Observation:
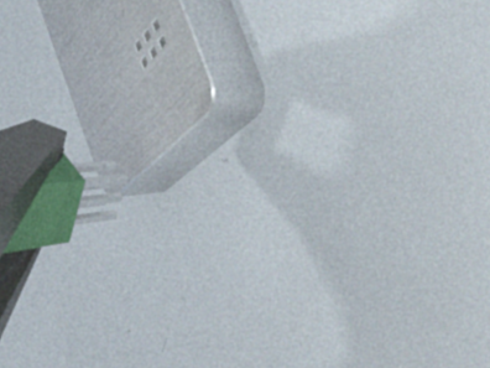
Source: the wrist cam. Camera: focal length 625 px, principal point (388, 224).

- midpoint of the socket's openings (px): (149, 43)
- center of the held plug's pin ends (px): (114, 190)
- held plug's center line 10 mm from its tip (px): (48, 197)
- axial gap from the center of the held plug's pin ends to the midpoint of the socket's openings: 17.5 mm
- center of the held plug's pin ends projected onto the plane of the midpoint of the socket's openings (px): (208, 180)
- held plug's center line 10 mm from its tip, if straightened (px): (48, 197)
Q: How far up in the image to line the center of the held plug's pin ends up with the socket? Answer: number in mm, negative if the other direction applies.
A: 24.4
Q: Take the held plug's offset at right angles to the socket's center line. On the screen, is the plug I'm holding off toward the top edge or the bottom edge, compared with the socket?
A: bottom
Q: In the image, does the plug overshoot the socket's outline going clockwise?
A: No.
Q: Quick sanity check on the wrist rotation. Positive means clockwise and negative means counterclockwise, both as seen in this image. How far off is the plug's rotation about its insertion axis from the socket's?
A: -28.6°
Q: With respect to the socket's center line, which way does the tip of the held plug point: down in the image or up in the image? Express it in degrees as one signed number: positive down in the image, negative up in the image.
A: 0.0
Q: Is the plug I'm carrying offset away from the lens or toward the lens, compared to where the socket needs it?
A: It's offset toward the lens.
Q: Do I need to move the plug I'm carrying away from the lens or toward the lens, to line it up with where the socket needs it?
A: I need to move it away from the lens.
